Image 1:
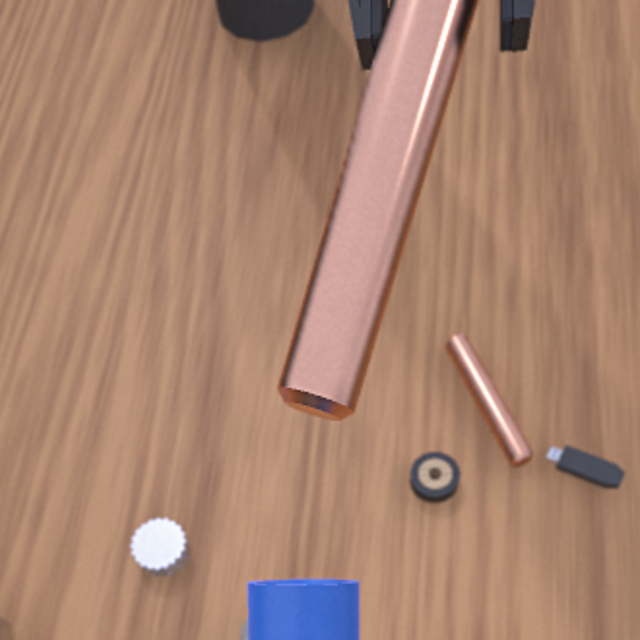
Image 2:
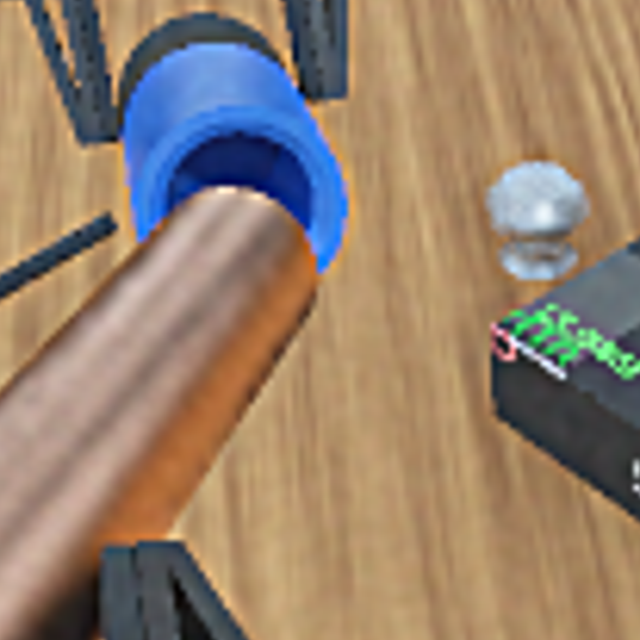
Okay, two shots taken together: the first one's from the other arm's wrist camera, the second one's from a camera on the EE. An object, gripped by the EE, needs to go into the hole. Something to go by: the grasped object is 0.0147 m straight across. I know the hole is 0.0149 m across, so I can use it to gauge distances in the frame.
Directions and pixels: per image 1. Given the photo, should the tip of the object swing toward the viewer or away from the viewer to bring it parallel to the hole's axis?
toward

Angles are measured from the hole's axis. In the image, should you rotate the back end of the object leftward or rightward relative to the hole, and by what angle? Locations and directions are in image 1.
Leftward, 17°

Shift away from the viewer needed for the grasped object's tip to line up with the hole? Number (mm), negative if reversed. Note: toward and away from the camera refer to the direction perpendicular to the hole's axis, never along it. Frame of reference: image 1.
3.5
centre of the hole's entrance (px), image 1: (303,581)
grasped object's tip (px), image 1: (312,411)
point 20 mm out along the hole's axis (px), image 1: (302,474)
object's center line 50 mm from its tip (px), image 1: (394,135)
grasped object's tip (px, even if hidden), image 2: (238,265)
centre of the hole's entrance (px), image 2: (240,208)
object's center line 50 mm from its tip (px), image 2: (66,483)
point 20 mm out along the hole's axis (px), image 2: (258,263)
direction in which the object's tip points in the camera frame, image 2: [0.30, -0.20, 0.93]
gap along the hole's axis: 31.0 mm
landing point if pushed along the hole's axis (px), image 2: (212,180)
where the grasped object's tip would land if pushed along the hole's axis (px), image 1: (314,582)

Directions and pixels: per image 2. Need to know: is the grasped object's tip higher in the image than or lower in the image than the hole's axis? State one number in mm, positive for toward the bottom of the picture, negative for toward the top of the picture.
-2.9

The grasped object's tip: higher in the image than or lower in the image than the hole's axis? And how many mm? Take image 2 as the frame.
higher, 2.9 mm

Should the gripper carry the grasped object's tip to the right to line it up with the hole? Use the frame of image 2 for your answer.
yes

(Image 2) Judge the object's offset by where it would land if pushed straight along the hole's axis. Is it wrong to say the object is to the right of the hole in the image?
Yes

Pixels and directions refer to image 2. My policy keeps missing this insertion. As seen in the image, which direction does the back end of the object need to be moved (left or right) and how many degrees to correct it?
Right, 17 degrees

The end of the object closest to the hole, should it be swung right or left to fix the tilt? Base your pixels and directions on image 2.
It should be swung left.
